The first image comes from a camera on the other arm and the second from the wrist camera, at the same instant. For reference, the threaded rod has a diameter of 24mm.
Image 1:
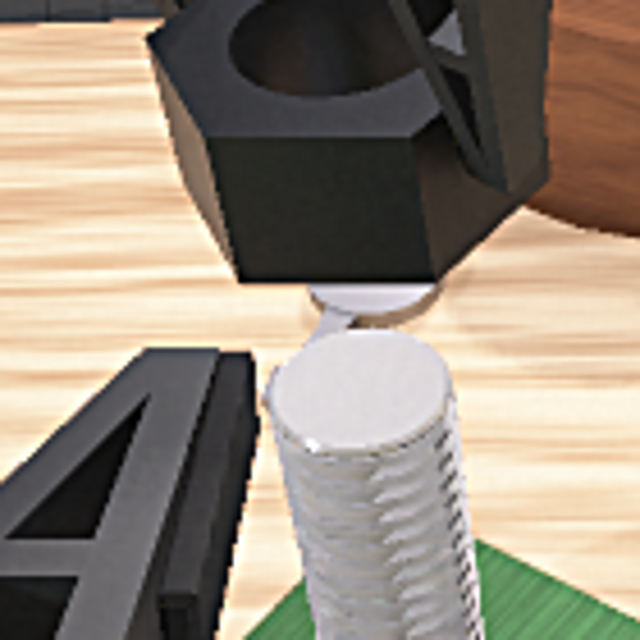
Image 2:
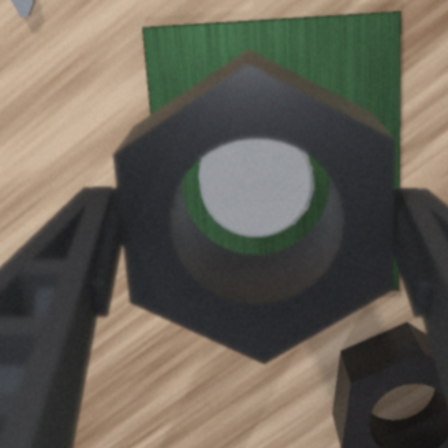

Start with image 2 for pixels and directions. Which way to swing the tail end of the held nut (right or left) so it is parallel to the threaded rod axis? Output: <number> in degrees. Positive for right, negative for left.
2

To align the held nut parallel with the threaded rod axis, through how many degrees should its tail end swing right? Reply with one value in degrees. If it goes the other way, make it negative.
2

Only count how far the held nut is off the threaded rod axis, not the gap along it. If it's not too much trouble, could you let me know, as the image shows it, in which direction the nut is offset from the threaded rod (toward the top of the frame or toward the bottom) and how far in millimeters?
Toward the top of the frame, 7.1 mm

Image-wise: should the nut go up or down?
Down
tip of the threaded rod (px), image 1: (360, 386)
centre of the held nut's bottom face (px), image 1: (364, 181)
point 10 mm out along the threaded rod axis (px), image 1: (350, 326)
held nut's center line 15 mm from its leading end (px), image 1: (345, 74)
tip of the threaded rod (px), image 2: (256, 184)
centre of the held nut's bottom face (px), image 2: (255, 185)
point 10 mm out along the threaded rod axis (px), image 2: (258, 198)
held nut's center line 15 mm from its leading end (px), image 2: (256, 212)
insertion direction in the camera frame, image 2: [-0.02, -0.31, 0.95]
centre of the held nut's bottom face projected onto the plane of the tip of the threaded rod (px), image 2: (250, 150)
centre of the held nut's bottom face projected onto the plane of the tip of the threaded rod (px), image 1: (390, 350)
